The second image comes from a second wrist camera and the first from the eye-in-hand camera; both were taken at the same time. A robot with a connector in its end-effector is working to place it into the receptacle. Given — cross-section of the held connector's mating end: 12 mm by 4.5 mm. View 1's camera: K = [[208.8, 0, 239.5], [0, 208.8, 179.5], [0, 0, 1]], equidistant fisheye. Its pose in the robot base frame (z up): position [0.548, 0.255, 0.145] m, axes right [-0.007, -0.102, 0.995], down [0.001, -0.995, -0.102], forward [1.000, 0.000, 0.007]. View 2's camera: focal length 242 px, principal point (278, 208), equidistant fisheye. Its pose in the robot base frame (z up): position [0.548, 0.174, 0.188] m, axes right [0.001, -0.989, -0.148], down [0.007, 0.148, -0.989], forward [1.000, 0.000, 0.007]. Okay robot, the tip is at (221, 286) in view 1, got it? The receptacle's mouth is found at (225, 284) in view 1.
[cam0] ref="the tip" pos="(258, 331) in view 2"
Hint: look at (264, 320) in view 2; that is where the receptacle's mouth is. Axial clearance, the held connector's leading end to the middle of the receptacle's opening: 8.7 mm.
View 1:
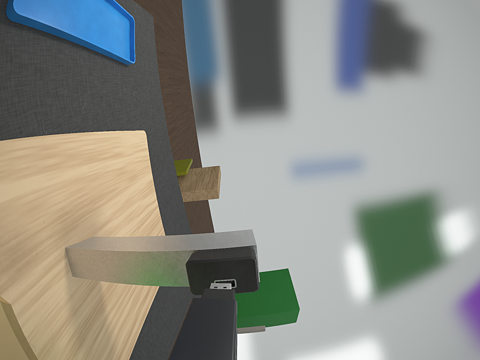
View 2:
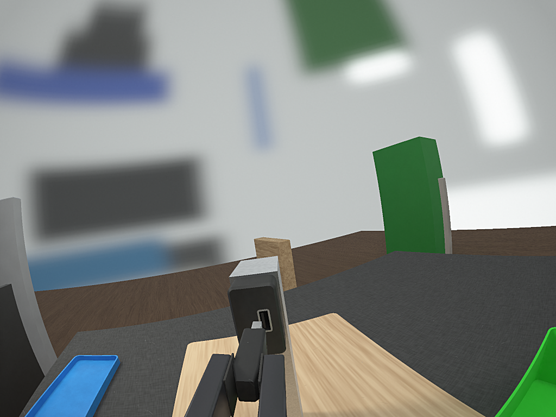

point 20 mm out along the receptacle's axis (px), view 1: (223, 300)
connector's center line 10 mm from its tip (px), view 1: (219, 294)
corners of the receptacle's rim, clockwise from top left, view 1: (215, 281), (234, 280), (235, 286), (216, 287)
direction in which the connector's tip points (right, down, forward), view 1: [-0.01, 0.02, 1.00]
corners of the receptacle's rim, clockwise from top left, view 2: (258, 311), (267, 310), (271, 329), (262, 330)
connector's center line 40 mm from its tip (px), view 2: (248, 379)
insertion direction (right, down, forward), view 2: [0.00, 0.01, 1.00]
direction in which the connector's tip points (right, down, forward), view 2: [0.02, 0.01, 1.00]
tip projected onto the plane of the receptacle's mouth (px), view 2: (259, 323)
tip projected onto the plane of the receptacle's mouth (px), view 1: (222, 279)
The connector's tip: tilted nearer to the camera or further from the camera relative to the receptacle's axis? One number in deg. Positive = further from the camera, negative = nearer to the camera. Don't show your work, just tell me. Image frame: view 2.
0
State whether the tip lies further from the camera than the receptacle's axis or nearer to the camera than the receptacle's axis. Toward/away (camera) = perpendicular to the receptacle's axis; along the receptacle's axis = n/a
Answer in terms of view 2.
further
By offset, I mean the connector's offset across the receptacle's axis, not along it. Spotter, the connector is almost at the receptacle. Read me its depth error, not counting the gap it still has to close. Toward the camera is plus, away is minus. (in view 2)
-2.4 mm
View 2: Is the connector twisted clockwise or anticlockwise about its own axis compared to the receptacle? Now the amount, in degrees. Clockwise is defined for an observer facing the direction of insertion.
clockwise, 6 degrees
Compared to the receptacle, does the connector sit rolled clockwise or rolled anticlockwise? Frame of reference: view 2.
clockwise
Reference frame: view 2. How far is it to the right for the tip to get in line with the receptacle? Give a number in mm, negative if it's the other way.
2.8
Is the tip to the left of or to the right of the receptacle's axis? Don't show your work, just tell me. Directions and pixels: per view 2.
left
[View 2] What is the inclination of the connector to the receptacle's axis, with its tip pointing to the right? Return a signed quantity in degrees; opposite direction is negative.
1
